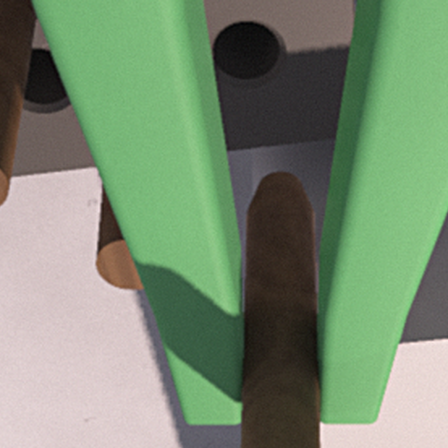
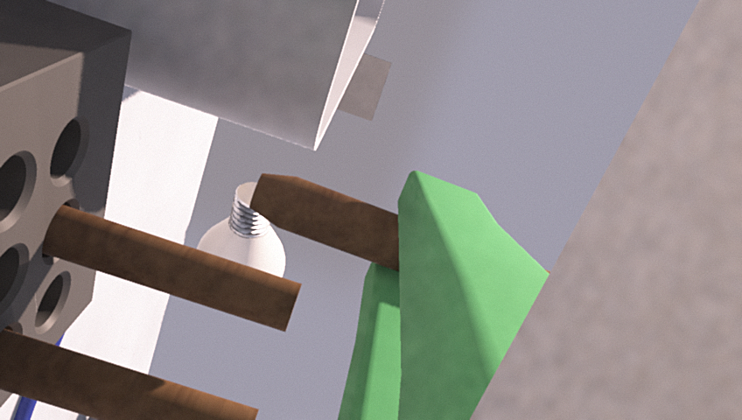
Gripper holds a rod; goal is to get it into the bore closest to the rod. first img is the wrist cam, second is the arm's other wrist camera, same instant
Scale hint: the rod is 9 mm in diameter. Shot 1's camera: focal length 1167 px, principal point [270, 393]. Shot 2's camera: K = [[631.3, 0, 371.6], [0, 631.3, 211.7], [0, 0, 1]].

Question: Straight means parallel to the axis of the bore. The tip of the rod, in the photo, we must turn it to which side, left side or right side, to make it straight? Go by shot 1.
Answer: left
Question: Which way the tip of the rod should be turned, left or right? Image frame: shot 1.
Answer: It should be turned to the left.
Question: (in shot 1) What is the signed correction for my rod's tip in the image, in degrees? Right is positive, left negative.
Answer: -2°
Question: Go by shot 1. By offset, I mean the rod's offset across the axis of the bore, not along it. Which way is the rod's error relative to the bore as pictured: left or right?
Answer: Right
